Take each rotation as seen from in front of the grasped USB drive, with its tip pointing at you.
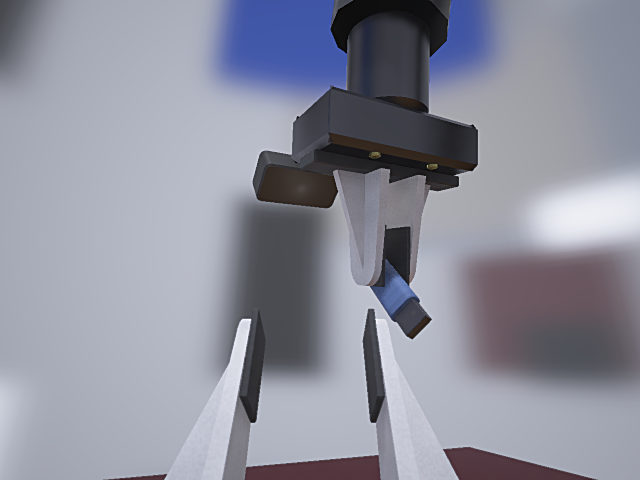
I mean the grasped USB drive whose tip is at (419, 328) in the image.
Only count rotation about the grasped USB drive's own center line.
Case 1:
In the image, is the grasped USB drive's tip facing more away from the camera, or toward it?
Toward
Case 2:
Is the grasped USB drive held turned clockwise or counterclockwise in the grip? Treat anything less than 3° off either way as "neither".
Clockwise
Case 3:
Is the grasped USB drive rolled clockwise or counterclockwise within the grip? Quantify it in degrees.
Clockwise, 26°
